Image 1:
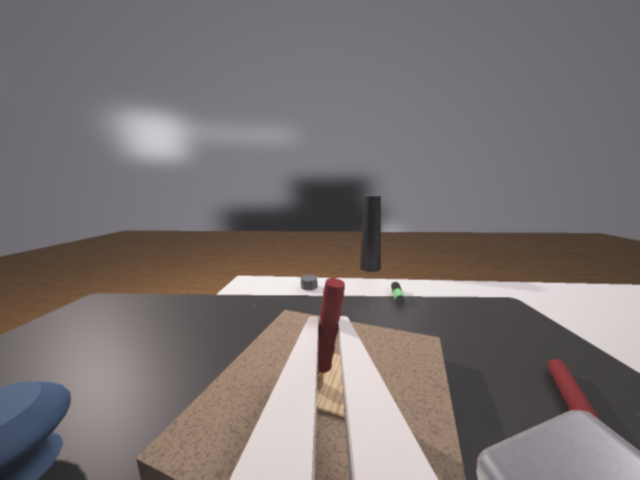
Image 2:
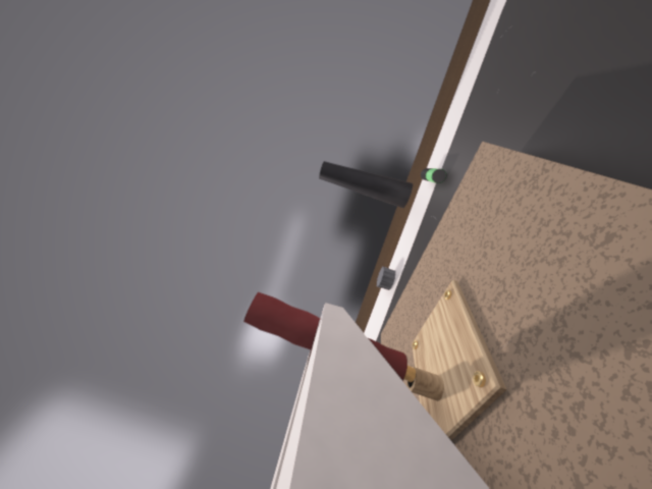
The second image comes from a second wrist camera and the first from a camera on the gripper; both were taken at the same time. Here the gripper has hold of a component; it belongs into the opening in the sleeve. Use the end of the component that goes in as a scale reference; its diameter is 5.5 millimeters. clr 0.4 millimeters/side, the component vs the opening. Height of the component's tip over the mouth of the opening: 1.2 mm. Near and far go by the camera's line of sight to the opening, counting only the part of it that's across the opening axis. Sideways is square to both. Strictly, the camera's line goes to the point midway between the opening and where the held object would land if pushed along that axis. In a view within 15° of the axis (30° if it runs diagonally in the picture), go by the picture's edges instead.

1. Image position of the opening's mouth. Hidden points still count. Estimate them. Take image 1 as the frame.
(316, 371)
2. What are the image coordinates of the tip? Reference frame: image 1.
(321, 371)
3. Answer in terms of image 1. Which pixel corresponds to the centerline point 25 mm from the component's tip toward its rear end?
(325, 342)
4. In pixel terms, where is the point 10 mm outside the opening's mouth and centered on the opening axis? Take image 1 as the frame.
(316, 358)
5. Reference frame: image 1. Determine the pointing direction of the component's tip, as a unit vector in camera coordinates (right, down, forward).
[-0.12, 0.95, 0.30]
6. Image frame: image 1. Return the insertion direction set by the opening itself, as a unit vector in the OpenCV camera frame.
[0.01, 0.98, 0.22]
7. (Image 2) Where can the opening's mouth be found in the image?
(410, 378)
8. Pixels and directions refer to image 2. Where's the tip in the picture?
(412, 374)
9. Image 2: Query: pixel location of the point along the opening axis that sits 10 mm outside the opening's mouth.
(387, 370)
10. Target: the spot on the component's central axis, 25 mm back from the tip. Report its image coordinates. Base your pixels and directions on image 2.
(355, 350)
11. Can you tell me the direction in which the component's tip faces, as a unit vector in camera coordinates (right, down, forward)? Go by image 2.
[0.91, 0.41, 0.06]
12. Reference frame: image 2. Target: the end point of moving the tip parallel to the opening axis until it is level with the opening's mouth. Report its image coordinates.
(414, 375)
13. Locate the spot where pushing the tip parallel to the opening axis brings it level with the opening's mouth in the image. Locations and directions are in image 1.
(321, 373)
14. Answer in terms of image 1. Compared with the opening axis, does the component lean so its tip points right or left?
Left
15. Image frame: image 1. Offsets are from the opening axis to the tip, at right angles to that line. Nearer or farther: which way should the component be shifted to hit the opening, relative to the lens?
Farther
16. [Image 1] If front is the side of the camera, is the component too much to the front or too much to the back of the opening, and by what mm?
Too much to the front, 2 mm.
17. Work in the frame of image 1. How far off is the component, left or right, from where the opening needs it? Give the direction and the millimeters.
3 mm right
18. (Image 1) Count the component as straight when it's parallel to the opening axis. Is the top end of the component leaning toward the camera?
Yes
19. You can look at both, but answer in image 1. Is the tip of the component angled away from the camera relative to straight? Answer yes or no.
yes
